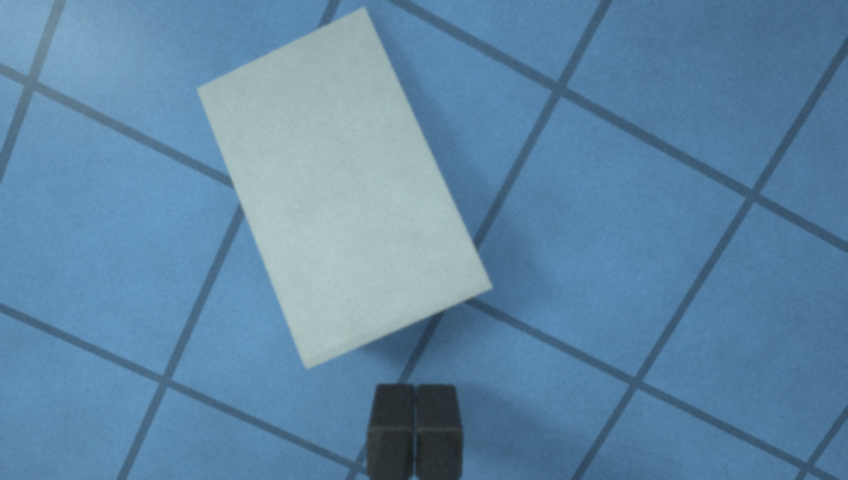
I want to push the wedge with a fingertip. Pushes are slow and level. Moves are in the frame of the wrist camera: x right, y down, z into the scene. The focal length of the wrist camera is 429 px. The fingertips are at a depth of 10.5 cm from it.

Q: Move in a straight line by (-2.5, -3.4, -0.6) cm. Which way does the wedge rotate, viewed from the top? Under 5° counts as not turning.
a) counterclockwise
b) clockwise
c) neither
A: b
